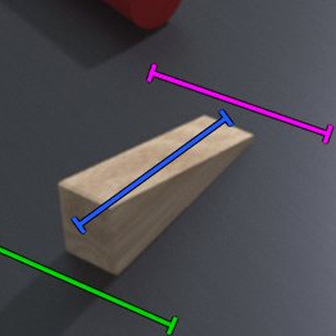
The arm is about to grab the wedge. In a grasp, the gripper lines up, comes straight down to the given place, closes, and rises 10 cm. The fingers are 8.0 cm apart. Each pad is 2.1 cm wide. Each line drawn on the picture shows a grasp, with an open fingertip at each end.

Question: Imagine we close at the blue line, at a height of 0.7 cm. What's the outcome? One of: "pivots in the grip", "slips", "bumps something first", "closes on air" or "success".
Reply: bumps something first
